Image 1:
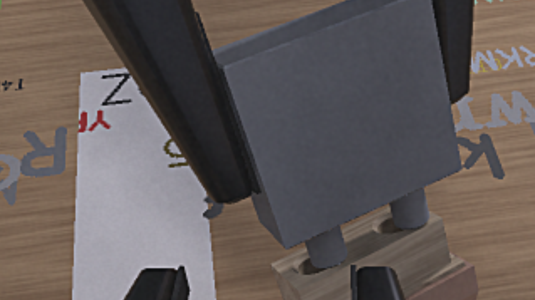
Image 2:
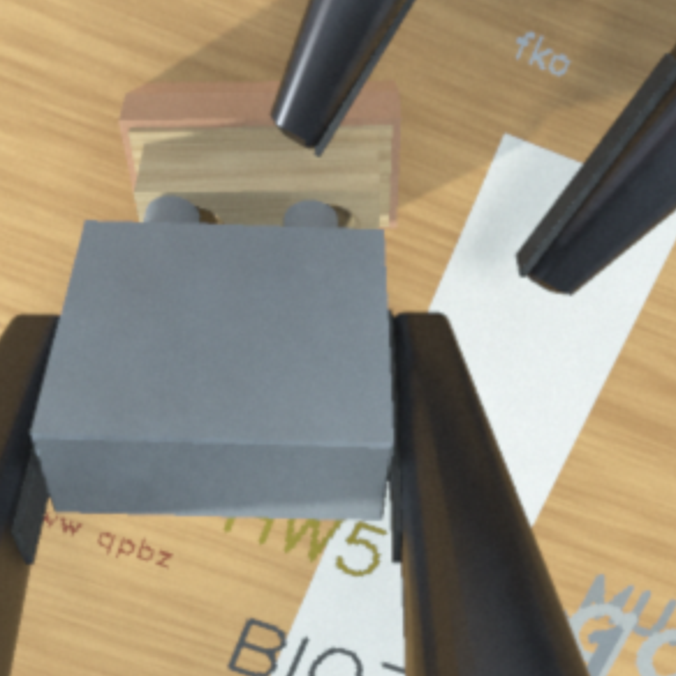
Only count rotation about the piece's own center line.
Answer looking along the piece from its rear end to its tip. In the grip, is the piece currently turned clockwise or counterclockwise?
Clockwise
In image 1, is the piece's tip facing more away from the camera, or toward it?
Away
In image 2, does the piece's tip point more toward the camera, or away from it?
Away
